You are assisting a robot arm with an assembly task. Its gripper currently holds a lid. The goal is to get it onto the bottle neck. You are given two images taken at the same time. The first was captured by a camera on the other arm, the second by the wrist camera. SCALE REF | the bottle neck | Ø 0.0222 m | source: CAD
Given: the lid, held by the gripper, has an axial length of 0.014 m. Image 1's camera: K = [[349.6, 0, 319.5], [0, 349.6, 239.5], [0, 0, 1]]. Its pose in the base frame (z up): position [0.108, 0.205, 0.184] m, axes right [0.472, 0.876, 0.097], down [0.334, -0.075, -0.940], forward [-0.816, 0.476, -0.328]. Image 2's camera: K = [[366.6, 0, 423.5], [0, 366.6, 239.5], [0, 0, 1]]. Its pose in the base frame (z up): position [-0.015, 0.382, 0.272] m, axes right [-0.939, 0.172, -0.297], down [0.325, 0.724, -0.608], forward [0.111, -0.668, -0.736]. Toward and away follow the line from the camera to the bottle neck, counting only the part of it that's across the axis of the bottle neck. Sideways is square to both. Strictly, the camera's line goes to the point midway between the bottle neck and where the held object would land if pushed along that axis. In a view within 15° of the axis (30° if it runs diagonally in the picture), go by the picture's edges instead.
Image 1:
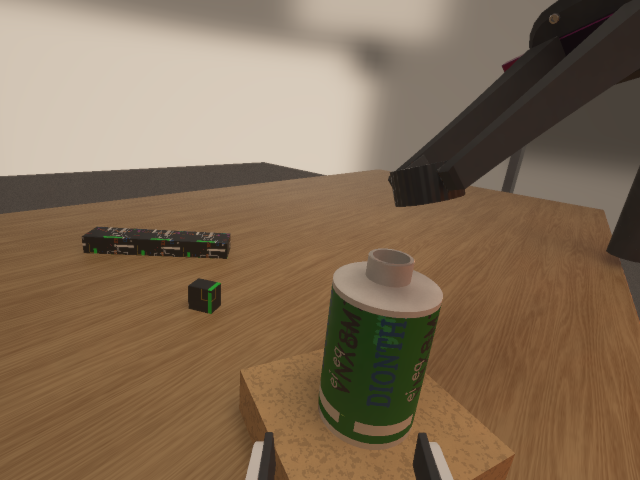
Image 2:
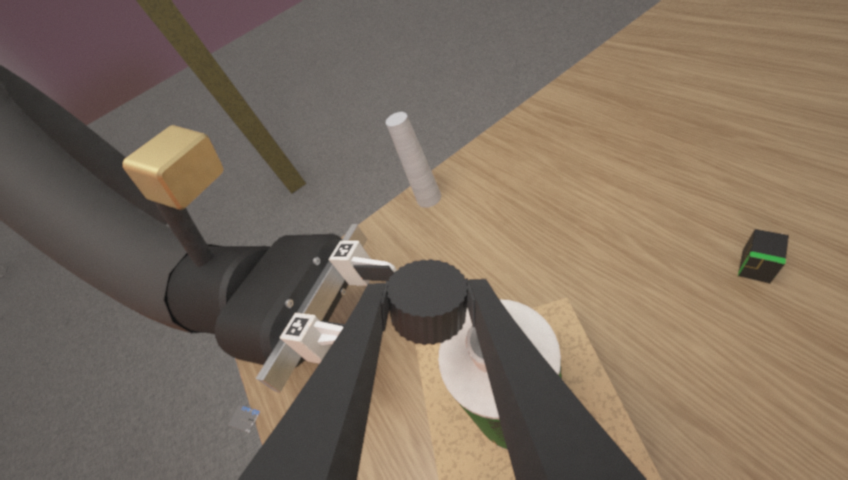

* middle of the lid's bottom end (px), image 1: (429, 200)
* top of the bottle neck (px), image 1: (391, 256)
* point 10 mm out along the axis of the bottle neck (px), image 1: (395, 236)
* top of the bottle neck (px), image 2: (491, 339)
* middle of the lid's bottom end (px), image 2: (428, 313)
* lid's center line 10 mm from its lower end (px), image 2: (427, 294)
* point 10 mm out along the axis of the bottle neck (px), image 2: (487, 329)
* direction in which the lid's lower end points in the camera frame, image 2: [0.04, 0.79, 0.61]
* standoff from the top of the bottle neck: 32.3 mm
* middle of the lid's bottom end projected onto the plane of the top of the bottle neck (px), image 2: (450, 348)
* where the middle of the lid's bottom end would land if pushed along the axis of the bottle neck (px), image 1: (414, 272)
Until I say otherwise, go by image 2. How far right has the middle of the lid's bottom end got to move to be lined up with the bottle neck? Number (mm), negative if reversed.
17.2
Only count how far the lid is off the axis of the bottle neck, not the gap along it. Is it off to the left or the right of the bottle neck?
left
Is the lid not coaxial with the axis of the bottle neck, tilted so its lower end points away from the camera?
no
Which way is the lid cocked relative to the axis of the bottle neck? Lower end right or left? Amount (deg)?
left, 19°
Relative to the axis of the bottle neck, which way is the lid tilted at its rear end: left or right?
right
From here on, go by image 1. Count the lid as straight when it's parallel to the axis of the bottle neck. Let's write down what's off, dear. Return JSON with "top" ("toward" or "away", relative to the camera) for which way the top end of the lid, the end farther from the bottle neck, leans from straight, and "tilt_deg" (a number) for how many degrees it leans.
{"top": "away", "tilt_deg": 5}
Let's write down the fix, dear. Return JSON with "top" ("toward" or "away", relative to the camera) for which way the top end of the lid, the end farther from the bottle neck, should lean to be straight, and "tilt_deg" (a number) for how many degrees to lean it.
{"top": "toward", "tilt_deg": 5}
